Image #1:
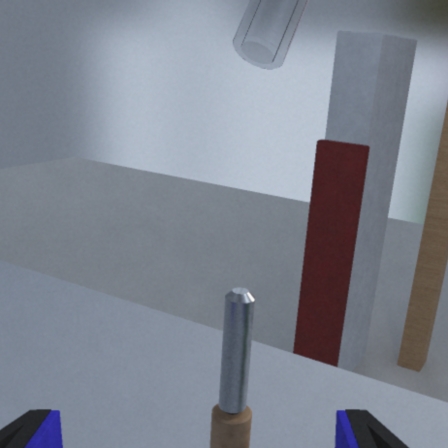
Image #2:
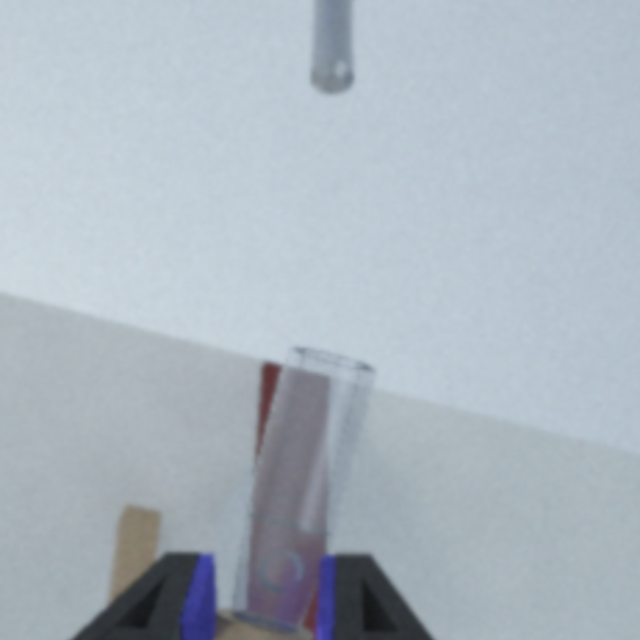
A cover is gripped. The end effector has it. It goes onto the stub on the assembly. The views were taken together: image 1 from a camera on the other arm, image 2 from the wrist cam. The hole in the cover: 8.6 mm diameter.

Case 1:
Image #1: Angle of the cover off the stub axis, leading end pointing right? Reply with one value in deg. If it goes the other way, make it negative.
-17
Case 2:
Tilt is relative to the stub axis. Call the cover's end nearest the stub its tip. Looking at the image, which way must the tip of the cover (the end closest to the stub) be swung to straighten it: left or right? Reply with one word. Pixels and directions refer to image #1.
right
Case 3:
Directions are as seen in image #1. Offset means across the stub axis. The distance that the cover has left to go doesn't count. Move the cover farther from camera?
No
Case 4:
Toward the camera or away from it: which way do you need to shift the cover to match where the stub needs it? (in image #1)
Toward
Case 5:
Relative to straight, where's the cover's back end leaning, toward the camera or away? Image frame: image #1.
It's leaning away from the camera.
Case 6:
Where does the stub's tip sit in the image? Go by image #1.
(240, 290)
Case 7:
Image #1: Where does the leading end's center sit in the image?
(257, 52)
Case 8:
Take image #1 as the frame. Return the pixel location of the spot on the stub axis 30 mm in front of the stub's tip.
(248, 179)
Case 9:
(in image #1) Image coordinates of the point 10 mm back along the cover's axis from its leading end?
(272, 17)
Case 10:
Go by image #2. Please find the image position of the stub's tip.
(331, 83)
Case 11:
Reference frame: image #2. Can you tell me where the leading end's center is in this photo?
(333, 359)
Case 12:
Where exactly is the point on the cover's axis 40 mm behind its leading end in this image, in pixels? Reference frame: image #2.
(263, 627)
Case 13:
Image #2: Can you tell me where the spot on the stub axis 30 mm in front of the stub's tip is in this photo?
(330, 189)
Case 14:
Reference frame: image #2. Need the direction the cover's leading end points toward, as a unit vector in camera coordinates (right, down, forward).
[0.25, -0.96, 0.12]
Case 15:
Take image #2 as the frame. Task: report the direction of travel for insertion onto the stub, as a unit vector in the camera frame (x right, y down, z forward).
[0.00, -0.77, 0.64]
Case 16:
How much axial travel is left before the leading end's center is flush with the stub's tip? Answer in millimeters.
59.3 mm
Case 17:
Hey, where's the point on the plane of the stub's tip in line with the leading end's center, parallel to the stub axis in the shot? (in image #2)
(335, 114)
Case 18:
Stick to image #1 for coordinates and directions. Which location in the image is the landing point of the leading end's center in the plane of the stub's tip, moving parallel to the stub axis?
(241, 281)
